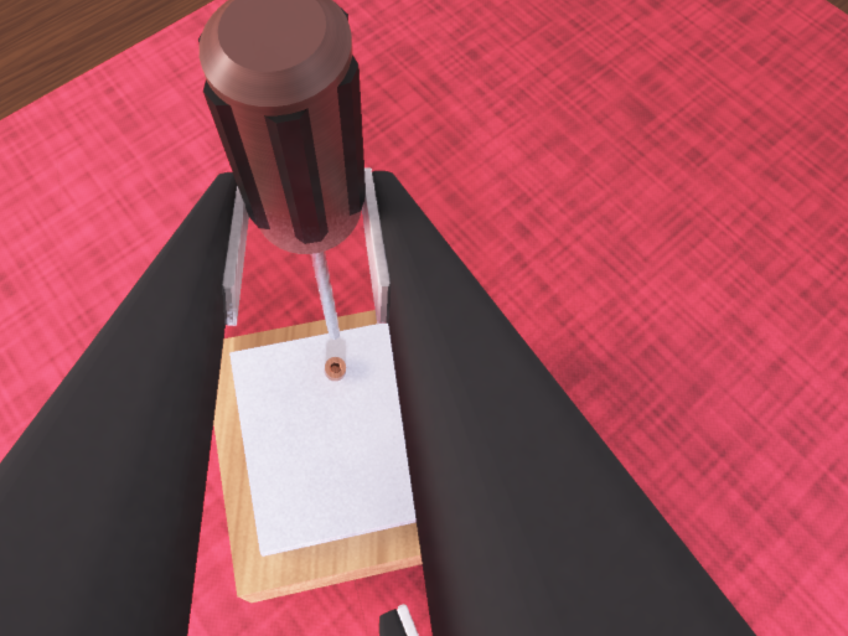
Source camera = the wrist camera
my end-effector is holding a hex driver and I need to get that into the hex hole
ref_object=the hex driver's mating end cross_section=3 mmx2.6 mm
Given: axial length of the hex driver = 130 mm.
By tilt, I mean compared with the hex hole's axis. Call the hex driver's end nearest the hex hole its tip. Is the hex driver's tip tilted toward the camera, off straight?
No.
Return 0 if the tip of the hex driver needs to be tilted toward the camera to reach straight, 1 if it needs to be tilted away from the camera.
0
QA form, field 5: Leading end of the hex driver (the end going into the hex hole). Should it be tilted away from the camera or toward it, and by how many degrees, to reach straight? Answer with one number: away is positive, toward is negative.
-2.4°
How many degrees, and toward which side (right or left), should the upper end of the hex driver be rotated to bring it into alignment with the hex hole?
4.8° to the right
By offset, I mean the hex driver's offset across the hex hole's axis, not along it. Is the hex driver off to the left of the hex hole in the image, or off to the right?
It's off to the left.
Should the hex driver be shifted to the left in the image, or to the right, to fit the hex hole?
It should be shifted to the right.
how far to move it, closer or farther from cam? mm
farther, 4 mm
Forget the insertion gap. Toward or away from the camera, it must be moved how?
Away from the camera
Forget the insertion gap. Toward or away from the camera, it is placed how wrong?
Too much toward the camera
